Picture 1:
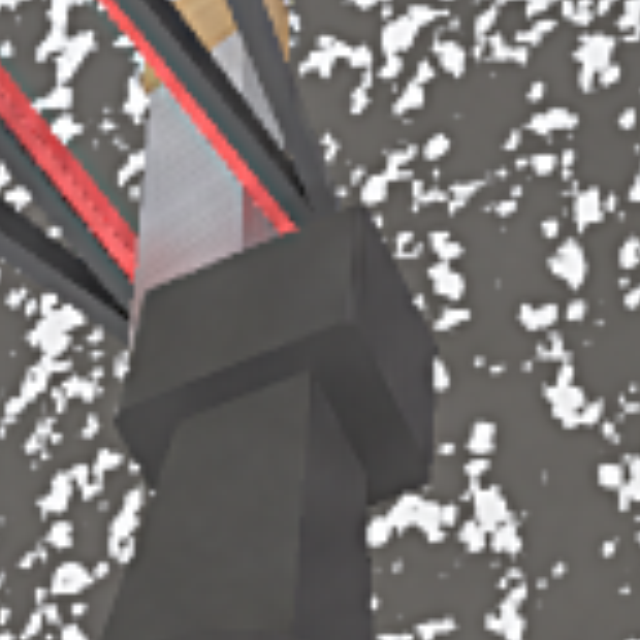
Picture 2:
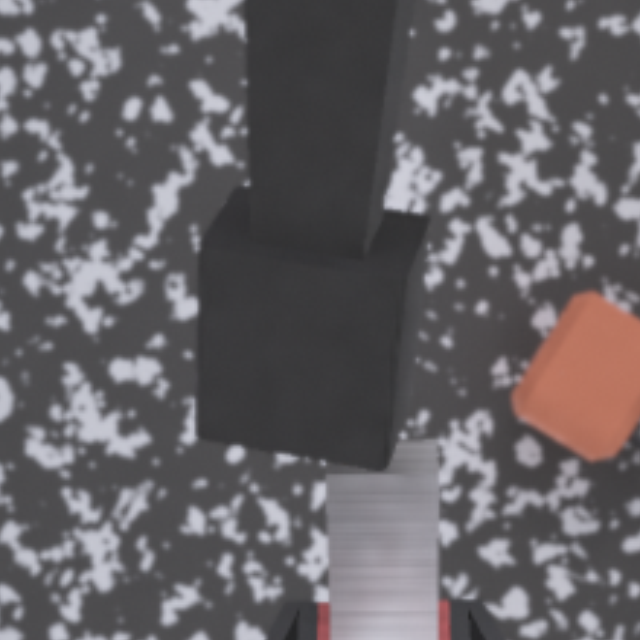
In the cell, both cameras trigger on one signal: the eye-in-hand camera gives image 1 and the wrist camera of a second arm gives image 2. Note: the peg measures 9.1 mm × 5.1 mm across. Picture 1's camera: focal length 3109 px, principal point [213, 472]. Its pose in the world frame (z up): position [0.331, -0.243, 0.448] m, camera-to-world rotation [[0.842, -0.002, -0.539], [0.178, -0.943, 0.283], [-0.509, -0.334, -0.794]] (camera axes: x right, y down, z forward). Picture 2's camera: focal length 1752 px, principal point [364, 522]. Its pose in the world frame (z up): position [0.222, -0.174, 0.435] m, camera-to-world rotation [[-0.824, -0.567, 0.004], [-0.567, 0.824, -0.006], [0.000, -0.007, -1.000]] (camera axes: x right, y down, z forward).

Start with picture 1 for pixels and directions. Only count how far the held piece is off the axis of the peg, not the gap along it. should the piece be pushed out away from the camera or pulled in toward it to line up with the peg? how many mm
pushed out away from the camera, 3.3 mm
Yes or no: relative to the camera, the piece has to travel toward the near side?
No
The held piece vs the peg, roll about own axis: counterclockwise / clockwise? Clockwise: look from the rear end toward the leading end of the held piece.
Clockwise
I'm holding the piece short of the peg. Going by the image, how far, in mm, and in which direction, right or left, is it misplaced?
5.2 mm, right
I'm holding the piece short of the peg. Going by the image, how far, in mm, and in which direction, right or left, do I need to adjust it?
5.2 mm, left
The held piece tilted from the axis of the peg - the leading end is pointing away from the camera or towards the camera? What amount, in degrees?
2.9° towards
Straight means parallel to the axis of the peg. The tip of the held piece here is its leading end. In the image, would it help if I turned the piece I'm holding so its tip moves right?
No
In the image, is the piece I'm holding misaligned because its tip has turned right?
Yes
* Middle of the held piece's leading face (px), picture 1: [290, 322]
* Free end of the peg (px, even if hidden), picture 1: [208, 349]
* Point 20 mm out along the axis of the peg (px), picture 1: [204, 487]
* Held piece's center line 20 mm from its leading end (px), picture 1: [268, 476]
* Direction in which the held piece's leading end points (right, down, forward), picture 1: [0.08, -0.48, 0.87]
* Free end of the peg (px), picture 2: [382, 457]
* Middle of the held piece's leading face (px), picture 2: [305, 420]
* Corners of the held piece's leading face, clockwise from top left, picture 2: [230, 369], [413, 401], [386, 474], [191, 440]
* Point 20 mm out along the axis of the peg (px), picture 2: [379, 229]
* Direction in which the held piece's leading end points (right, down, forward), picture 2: [-0.08, 0.82, 0.57]
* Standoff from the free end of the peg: 3.2 mm
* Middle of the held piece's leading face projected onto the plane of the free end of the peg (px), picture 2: [306, 454]
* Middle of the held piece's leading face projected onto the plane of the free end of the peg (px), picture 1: [290, 302]
